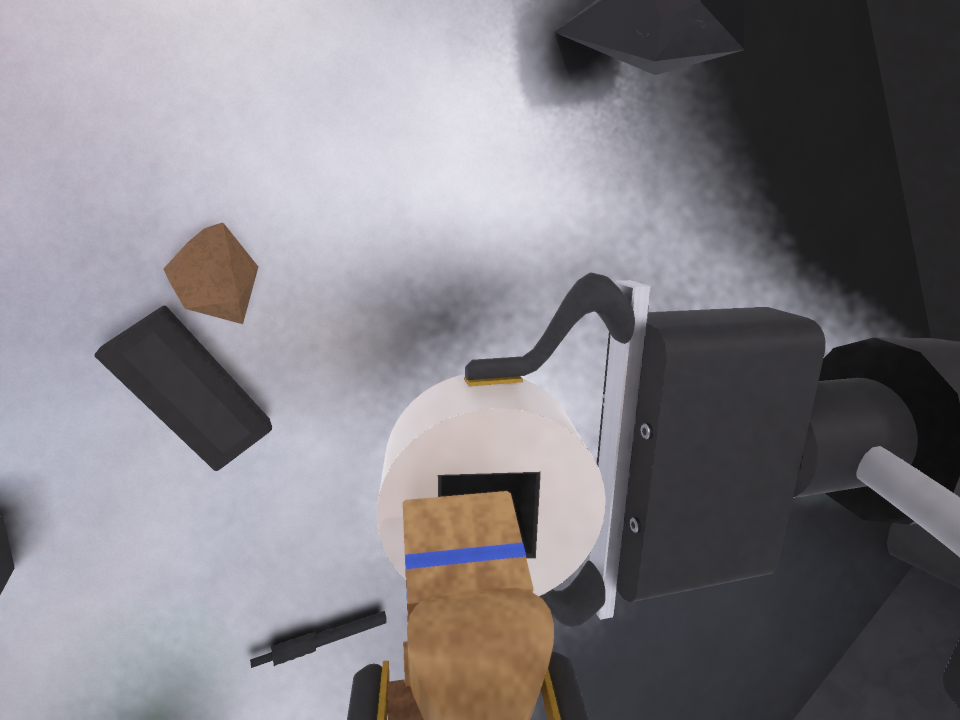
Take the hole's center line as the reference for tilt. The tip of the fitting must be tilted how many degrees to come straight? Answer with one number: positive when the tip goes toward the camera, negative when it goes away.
-21.6°
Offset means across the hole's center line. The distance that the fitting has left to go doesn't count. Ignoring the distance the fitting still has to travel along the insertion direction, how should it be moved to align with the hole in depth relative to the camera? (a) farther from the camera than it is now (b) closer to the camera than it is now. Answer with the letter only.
a
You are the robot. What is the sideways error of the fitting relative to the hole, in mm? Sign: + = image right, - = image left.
-9.2 mm
